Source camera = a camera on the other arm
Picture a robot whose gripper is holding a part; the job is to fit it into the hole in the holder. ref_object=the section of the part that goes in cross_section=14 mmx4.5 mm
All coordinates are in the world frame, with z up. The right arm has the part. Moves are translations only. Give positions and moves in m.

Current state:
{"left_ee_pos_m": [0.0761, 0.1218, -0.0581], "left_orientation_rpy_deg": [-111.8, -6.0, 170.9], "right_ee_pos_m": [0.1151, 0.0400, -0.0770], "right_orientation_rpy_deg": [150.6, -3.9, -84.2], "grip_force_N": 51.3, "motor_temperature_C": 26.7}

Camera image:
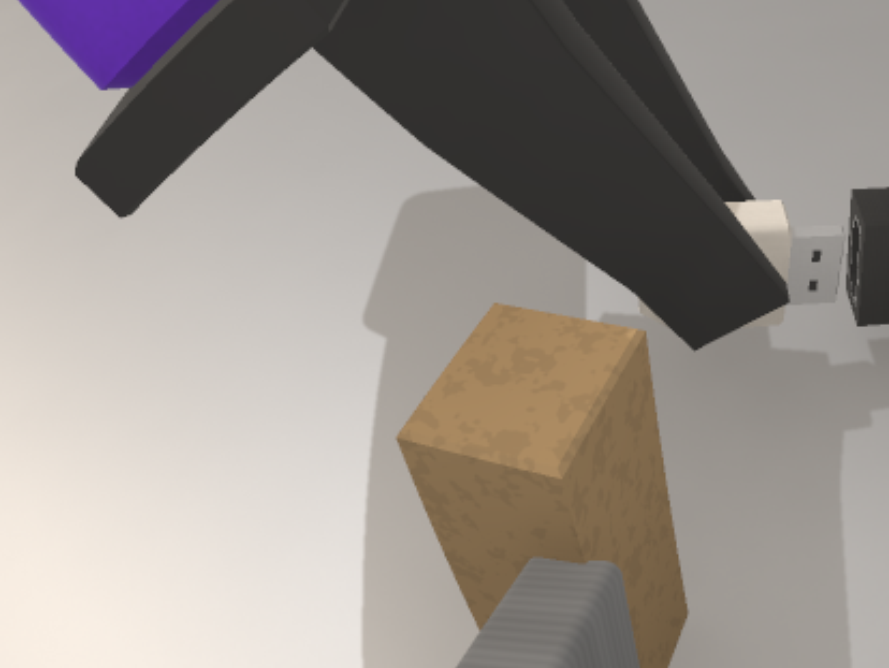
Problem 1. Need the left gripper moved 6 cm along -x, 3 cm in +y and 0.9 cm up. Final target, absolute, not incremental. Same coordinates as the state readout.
[0.0161, 0.1518, -0.0491]
